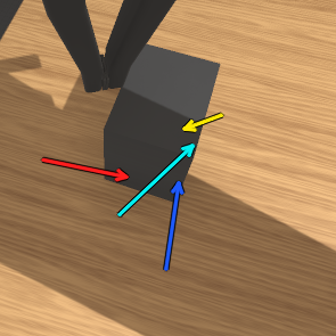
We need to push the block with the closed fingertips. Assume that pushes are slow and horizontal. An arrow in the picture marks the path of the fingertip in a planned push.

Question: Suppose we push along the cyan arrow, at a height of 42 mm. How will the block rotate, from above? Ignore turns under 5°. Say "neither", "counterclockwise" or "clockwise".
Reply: counterclockwise
